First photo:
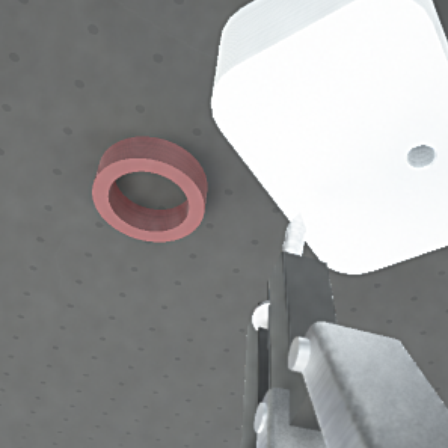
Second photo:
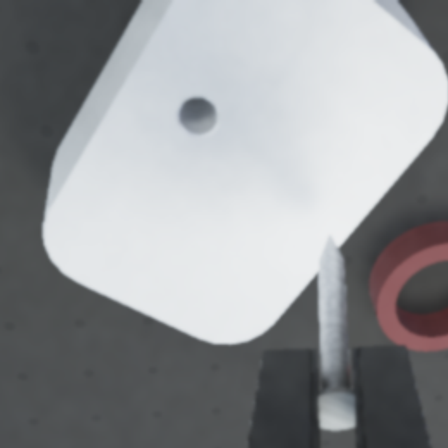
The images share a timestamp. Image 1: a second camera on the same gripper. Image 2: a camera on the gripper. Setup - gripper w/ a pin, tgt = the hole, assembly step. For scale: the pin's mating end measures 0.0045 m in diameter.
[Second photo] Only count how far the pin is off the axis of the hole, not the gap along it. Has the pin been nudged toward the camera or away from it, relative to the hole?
Away from it

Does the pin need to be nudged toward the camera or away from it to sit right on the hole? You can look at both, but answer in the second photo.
Toward it

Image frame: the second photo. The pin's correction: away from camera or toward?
Toward the camera.

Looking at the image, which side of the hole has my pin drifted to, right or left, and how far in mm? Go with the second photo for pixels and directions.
Right, 17.7 mm

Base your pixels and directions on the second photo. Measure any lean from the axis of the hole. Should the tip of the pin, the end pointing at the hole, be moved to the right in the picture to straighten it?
No

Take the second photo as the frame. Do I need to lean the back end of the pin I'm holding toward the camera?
Yes.
